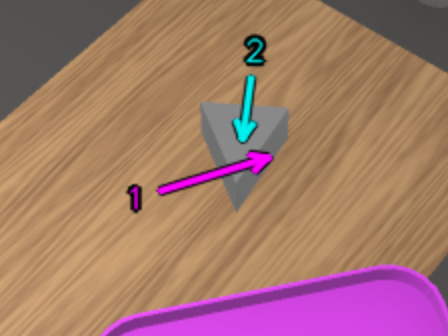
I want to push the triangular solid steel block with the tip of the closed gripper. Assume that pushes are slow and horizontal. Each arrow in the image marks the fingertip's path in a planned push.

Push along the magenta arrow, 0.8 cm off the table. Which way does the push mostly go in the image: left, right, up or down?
right

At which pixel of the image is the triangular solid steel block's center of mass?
[241, 145]

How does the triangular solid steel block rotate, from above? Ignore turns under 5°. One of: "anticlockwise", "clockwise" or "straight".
anticlockwise
